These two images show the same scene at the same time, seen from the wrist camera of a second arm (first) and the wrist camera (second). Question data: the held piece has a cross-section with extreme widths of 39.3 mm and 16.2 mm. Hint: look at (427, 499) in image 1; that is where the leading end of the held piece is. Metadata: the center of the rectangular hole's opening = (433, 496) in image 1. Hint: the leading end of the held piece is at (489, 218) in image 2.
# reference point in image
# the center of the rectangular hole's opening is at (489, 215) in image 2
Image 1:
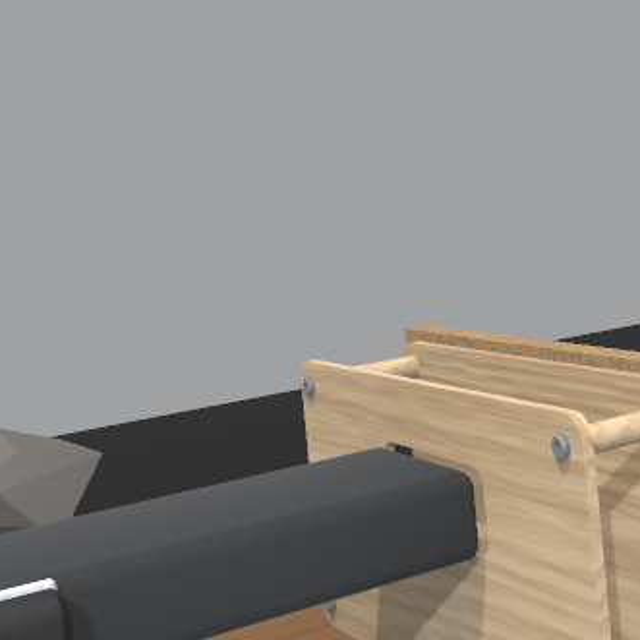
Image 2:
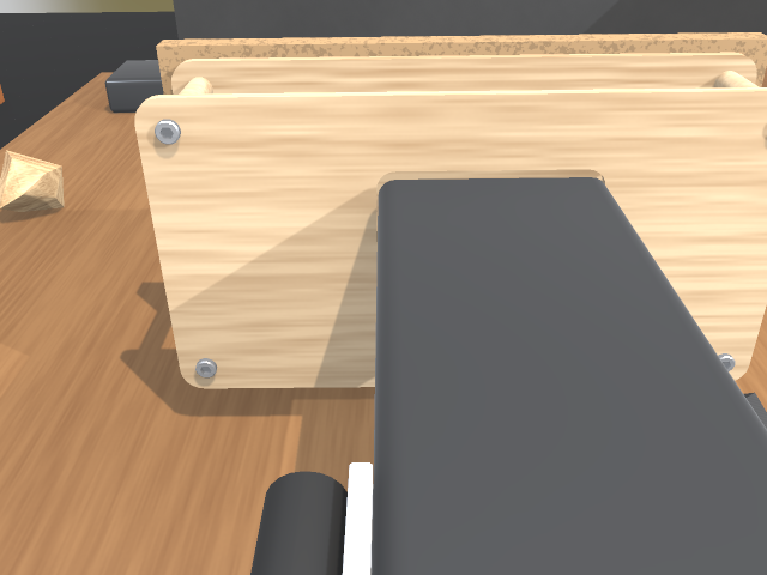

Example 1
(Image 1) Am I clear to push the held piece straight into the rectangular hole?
Yes. It's lined up and straight, so slide it straight in.

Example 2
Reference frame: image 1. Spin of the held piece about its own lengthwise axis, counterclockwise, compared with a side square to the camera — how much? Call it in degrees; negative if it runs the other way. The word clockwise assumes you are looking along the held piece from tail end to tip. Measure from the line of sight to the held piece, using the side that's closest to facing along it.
-15
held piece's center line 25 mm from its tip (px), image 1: (302, 532)
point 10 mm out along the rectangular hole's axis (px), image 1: (385, 509)
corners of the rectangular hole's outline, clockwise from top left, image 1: (383, 440), (481, 467), (490, 560), (391, 522)
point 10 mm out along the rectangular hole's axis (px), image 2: (496, 240)
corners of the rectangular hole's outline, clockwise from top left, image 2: (375, 171), (608, 169), (595, 256), (377, 258)
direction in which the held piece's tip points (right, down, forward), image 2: [0.00, -0.51, 0.86]
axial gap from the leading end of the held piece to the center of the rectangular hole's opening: 1.2 mm
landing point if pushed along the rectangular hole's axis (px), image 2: (489, 216)
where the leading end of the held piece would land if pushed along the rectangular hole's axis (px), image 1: (433, 497)
